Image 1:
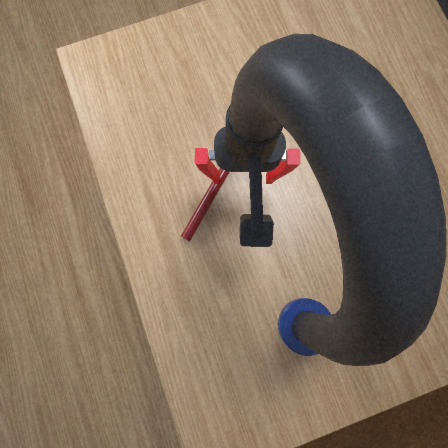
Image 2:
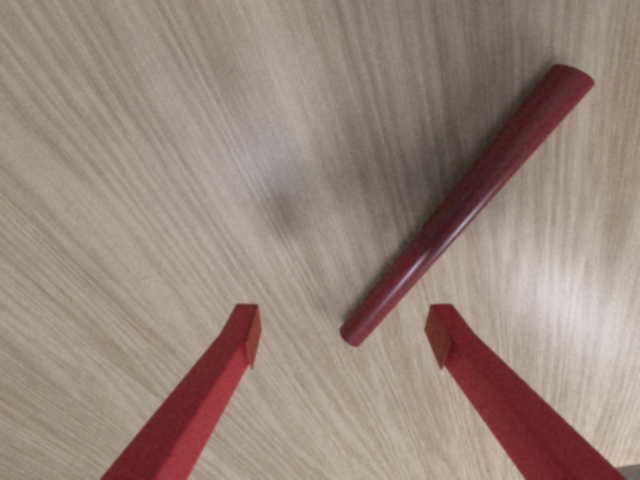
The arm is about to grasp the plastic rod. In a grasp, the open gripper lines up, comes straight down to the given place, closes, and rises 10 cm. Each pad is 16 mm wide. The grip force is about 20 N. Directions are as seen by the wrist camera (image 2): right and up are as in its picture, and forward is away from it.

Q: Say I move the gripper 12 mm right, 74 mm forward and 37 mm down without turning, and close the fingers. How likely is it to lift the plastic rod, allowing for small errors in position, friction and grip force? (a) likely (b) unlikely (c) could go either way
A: b

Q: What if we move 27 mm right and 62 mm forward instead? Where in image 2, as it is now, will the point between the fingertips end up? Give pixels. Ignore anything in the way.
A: [376, 291]

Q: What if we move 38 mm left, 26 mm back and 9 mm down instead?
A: [240, 362]

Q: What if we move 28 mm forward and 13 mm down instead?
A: [339, 326]

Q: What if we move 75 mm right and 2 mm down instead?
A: [512, 322]

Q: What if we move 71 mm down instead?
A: [343, 476]

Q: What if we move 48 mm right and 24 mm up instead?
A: [451, 264]

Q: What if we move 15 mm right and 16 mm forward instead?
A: [370, 308]

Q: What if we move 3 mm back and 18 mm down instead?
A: [344, 359]
